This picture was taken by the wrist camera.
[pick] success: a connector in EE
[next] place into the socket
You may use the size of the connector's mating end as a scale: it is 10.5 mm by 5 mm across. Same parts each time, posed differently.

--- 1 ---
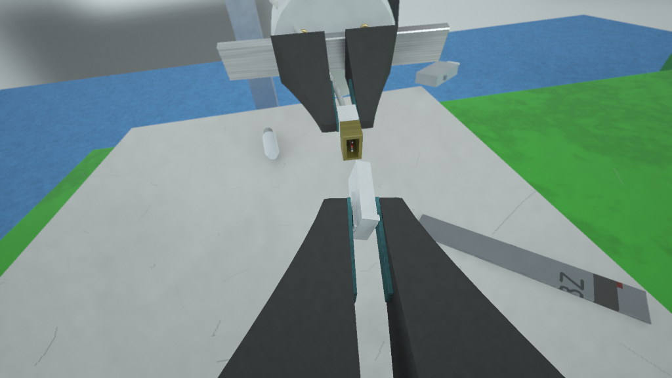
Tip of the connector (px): [358, 170]

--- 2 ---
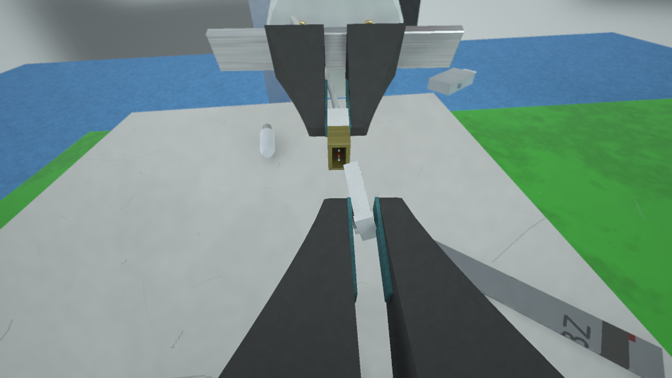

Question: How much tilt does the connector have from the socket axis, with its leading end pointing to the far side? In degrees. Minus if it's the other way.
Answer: 1
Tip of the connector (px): [353, 172]

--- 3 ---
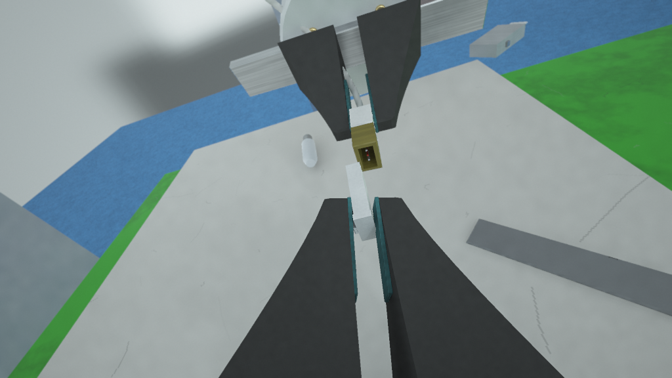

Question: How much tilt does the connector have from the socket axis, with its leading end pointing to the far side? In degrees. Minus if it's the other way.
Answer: 4
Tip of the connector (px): [355, 173]

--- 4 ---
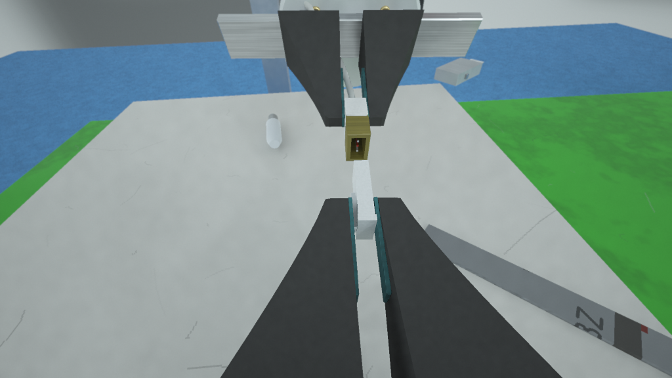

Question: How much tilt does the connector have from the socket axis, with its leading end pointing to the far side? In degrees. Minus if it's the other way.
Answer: 0
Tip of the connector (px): [359, 169]

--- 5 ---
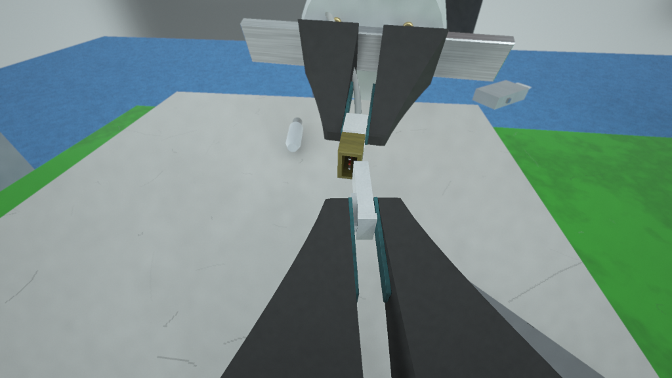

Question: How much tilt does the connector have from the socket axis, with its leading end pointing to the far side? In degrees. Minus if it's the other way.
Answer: 1
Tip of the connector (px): [359, 170]

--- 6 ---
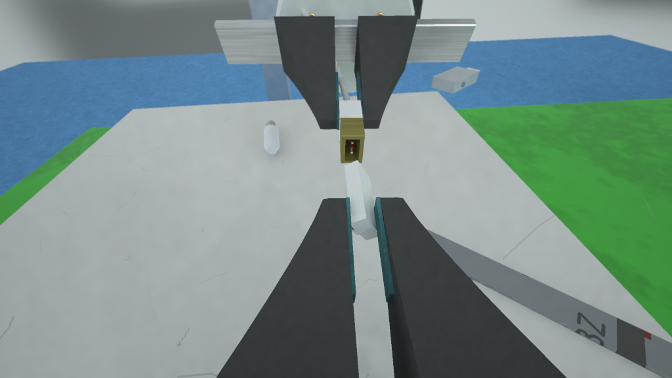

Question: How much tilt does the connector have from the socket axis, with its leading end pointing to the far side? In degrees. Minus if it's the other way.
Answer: 0
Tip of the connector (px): [357, 171]
